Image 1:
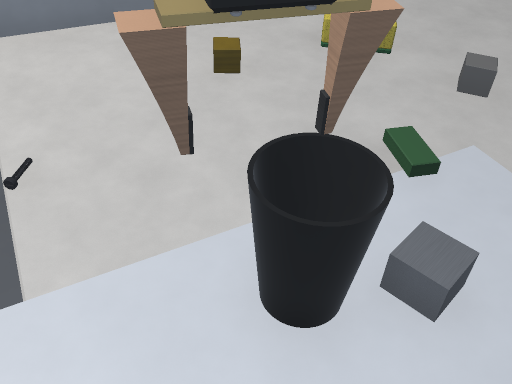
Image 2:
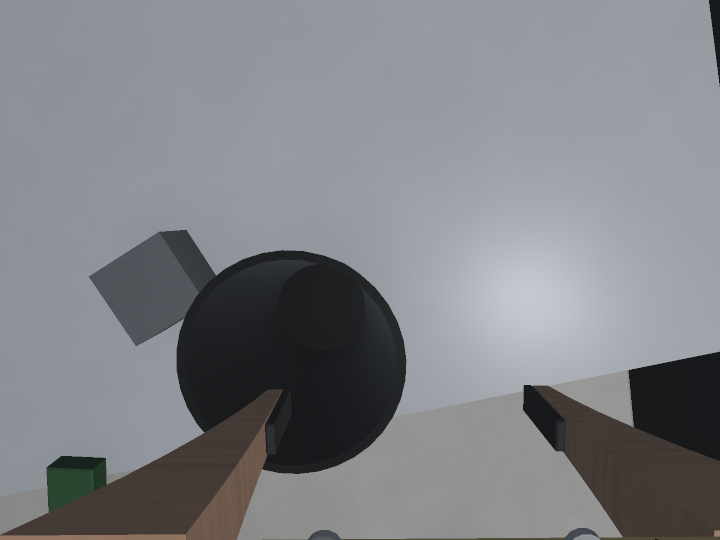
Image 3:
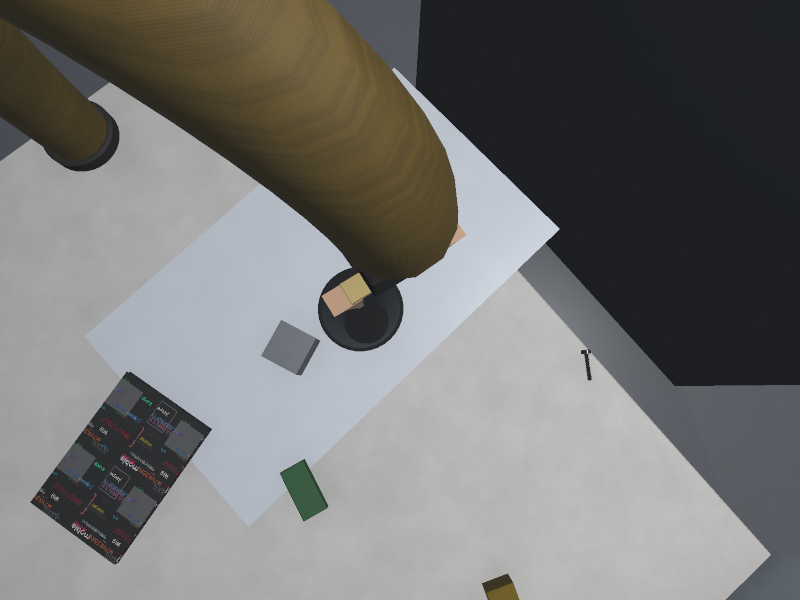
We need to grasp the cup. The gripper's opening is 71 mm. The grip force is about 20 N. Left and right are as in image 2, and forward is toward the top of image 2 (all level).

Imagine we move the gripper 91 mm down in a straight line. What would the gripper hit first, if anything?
Nothing
